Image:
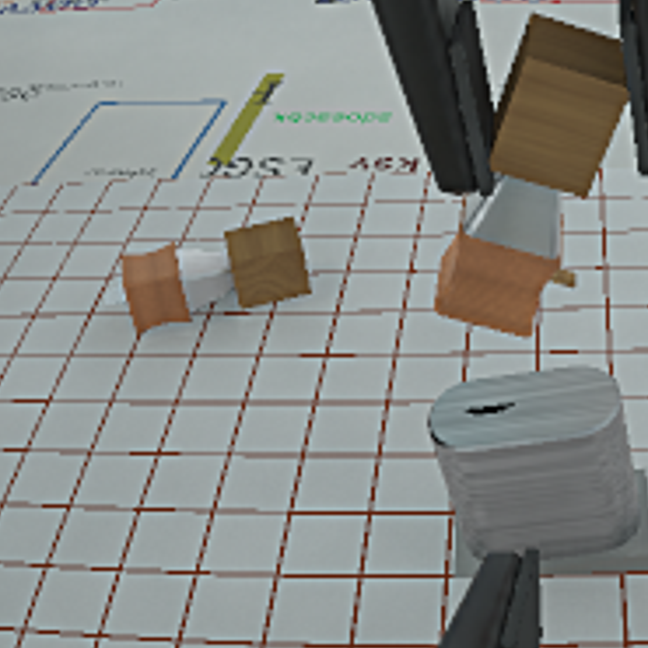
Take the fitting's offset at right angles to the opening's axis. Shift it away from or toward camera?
Away
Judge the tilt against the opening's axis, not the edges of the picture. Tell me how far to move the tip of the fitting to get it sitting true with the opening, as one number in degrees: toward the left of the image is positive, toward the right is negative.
-26°
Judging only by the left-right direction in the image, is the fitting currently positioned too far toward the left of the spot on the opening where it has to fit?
No
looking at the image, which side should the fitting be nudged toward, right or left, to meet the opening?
left
